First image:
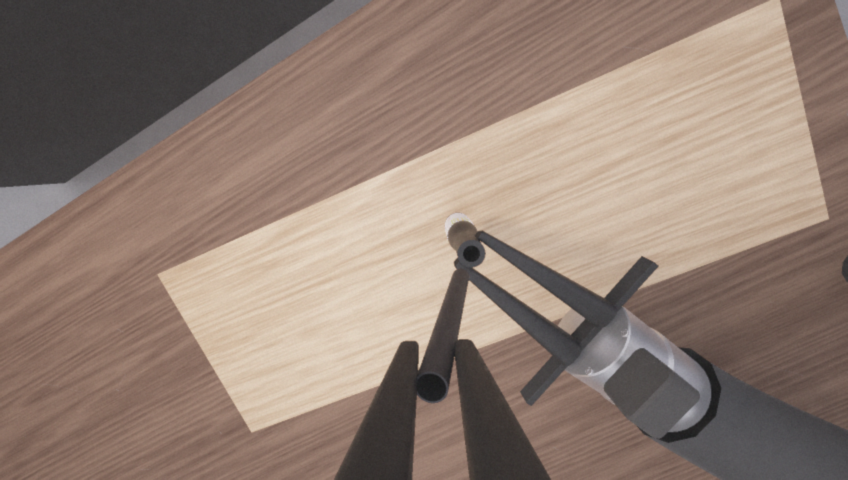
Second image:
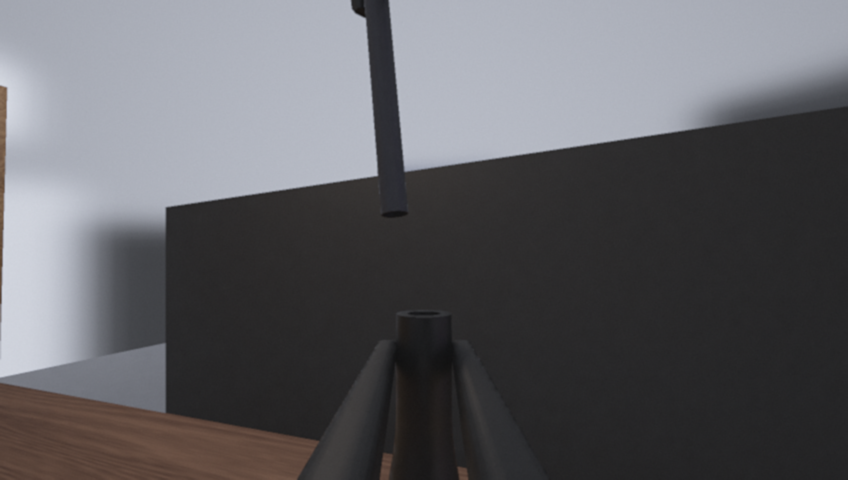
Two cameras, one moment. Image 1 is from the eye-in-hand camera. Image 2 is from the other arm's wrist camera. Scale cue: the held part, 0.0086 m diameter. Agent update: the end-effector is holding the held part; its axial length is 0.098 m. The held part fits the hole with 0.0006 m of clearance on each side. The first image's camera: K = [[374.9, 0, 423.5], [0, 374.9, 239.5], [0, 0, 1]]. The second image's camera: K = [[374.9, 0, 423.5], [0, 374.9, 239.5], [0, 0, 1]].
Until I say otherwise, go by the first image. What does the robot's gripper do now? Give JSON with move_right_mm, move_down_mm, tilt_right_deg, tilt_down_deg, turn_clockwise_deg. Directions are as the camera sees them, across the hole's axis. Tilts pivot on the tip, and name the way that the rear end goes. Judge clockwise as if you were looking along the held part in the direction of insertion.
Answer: {"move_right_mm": 8.5, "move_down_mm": -5.0, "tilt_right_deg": 9, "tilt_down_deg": 0, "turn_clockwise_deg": 0}
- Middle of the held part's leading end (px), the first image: (460, 276)
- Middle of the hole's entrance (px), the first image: (471, 253)
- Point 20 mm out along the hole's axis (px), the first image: (475, 262)
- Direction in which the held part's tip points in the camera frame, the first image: [0.17, -0.19, 0.97]
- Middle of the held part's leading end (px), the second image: (394, 214)
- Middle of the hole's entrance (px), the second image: (423, 313)
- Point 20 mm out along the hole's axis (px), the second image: (423, 246)
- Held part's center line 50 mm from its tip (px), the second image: (382, 70)
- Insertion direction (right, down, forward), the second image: [0.00, 1.00, -0.06]
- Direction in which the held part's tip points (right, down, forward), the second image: [0.10, 0.98, -0.18]
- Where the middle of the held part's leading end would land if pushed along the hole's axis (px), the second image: (394, 311)
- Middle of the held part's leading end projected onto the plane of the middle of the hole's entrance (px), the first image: (456, 262)

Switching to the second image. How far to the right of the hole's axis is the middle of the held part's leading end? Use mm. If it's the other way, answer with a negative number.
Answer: -9.0

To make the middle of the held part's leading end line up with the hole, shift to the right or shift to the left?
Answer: Right
